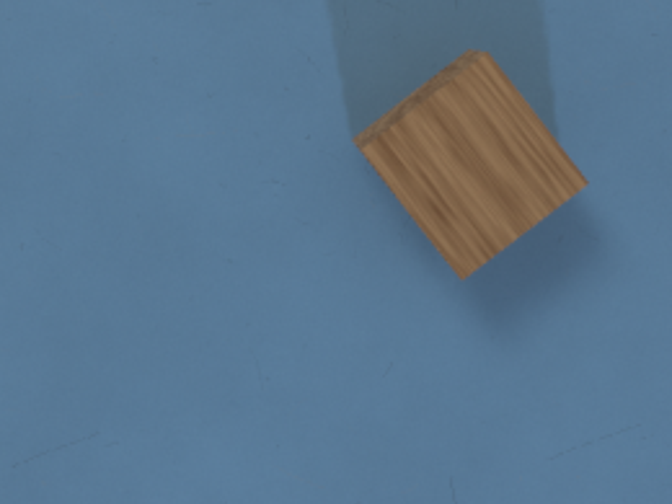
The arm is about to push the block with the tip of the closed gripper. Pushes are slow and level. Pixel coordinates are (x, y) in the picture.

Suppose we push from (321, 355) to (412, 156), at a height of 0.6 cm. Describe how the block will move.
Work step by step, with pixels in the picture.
In the picture, it goes mostly up.
The center of mass is at (465, 160). Projected to the push's height, it's at (460, 157).
The push's line passes left of the center of mass.
Pushing up, left of the center of mass, turns it clockwise.
Answer: It slides, and turns clockwise by about 15° (seen from above).
